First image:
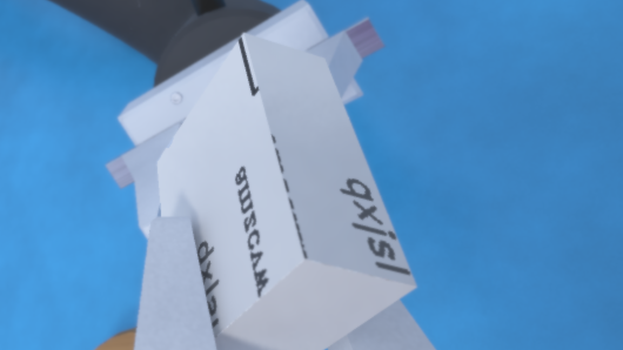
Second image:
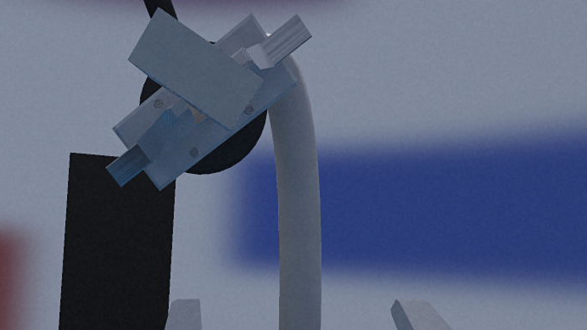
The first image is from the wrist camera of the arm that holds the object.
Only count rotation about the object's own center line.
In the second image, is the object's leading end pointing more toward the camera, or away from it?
toward

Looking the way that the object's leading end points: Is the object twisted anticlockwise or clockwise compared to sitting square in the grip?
clockwise

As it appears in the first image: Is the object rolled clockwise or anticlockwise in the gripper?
clockwise
